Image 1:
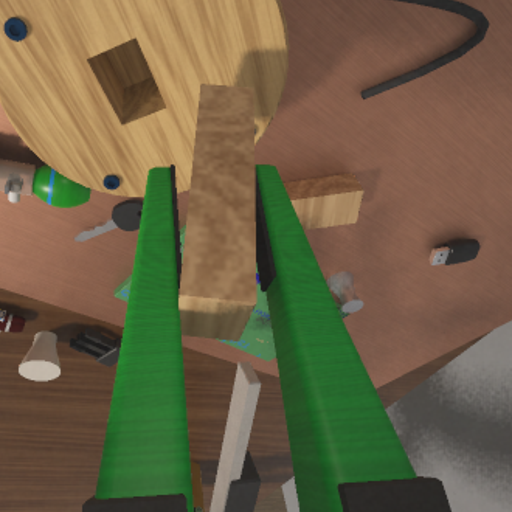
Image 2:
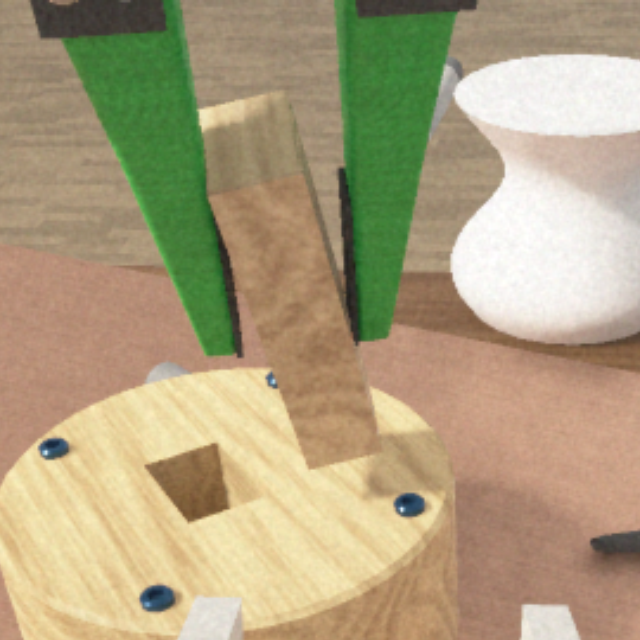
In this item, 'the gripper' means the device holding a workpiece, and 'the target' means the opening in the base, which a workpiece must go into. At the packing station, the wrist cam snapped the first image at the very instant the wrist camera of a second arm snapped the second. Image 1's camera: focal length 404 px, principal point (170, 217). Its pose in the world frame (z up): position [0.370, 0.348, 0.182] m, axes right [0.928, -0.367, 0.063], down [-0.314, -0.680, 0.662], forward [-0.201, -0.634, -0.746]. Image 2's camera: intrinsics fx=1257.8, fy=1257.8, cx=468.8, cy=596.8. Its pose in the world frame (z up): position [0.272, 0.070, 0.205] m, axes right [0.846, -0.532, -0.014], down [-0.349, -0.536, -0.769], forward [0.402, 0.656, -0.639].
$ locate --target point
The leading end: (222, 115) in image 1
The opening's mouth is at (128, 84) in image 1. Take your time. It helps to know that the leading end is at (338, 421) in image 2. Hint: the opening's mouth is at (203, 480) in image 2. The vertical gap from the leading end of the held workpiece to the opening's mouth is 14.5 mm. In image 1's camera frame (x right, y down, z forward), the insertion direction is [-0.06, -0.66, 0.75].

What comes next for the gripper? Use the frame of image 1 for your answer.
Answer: Swing the workpiece's back end 12 deg right and 13 deg toward the camera, pivoting on its leading end. Roll it 22 deg counterclockwise, as seen from its back end. Move the workpiece 29.4 mm left and 9.6 mm toward the camera. Then guide it straight in.

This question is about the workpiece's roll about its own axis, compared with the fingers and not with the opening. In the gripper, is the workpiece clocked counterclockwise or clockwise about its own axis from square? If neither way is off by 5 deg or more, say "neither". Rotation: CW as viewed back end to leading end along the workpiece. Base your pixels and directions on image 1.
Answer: neither
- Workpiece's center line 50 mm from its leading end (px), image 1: (215, 247)
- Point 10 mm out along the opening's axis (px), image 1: (128, 97)
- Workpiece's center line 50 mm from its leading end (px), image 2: (278, 233)
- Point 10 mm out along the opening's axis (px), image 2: (196, 442)
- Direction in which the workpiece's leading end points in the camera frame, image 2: [0.13, 0.56, 0.82]
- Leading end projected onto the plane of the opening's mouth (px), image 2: (344, 477)
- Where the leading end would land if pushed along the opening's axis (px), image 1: (216, 96)
